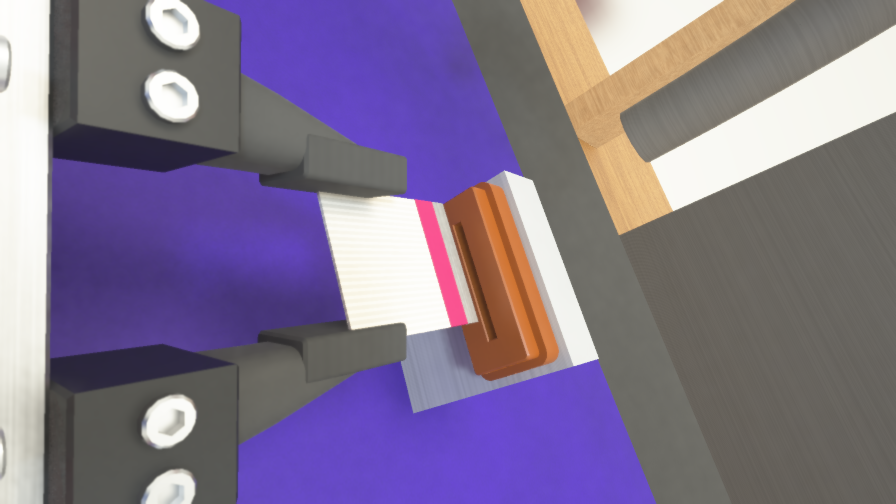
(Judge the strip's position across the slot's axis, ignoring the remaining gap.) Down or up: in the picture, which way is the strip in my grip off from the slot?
up
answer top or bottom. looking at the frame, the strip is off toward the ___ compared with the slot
top
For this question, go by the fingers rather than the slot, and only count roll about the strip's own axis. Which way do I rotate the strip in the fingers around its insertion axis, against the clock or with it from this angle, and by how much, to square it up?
With the clock, 21°
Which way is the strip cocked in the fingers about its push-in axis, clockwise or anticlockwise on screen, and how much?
anticlockwise, 21°
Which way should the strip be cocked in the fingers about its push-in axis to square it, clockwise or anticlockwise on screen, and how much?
clockwise, 21°
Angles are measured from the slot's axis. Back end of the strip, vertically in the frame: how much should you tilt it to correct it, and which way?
3°, up
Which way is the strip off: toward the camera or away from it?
Toward the camera, 0.6 mm.
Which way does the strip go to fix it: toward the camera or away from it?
Away from the camera, 0.6 mm.
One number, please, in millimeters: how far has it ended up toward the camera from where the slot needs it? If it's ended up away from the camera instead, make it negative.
+0.6 mm
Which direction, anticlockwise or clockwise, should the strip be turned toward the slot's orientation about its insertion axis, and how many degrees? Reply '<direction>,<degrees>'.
anticlockwise,2
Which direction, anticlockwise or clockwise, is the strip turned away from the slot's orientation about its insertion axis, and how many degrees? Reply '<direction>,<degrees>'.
clockwise,2
